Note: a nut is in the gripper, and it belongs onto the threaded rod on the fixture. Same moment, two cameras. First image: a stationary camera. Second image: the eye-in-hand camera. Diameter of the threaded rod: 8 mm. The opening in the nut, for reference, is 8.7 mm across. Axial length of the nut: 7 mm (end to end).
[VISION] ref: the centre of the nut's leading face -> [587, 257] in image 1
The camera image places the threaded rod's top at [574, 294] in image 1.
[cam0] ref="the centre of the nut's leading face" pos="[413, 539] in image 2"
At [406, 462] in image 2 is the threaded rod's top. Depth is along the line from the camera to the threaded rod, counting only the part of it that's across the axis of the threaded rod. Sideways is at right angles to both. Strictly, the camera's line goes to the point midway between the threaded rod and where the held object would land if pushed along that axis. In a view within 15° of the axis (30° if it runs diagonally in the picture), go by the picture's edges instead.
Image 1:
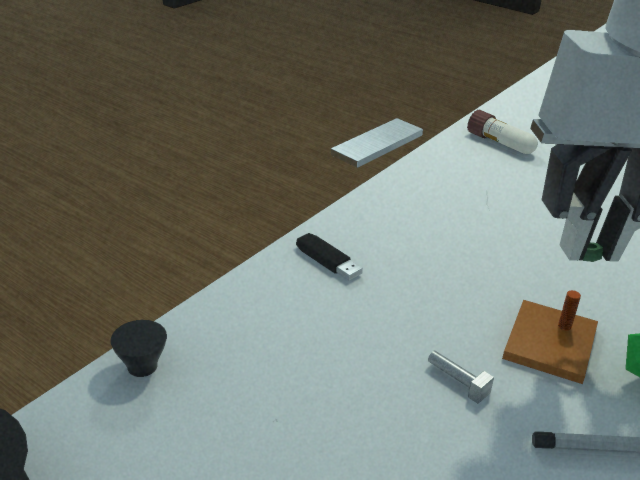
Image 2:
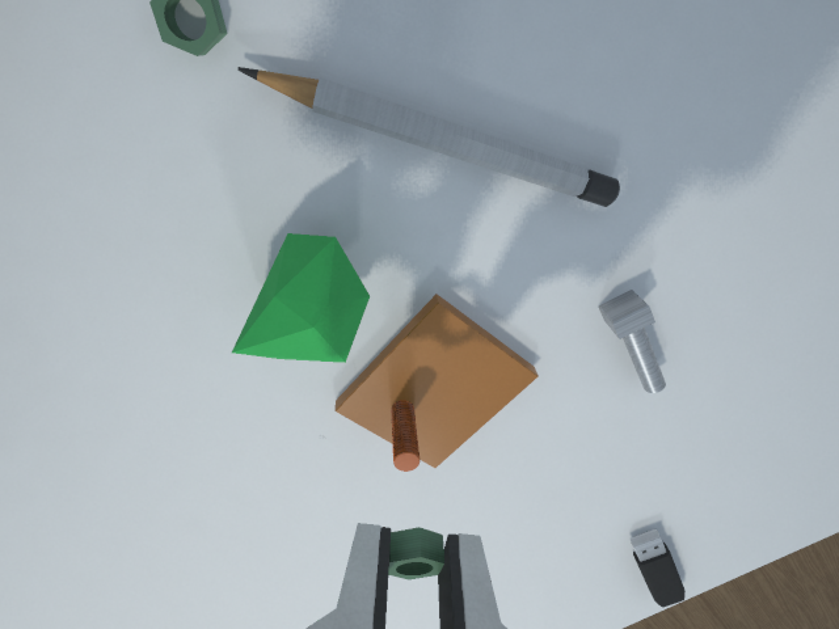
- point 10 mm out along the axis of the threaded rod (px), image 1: [578, 280]
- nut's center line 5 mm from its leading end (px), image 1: [588, 248]
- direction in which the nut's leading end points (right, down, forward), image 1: [0.01, 0.95, 0.33]
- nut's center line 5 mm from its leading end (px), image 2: [414, 560]
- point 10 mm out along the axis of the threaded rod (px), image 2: [408, 489]
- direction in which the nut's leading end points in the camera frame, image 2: [-0.04, -0.70, 0.71]
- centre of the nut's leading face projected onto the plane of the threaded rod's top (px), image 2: [407, 456]
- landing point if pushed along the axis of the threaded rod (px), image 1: [576, 296]
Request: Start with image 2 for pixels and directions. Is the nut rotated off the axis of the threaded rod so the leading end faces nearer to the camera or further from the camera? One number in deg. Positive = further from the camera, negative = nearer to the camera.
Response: -15
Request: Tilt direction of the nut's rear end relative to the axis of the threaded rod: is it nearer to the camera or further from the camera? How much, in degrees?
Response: further, 15 degrees
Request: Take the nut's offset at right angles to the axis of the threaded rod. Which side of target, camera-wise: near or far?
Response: Near.
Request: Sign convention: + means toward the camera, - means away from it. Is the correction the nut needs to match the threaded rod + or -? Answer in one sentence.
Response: The correction is -.
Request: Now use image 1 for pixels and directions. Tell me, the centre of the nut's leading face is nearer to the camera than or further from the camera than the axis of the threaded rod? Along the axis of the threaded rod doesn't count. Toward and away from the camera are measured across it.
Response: nearer
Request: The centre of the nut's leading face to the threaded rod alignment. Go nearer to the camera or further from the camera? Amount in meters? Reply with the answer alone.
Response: further, 0.0018 m
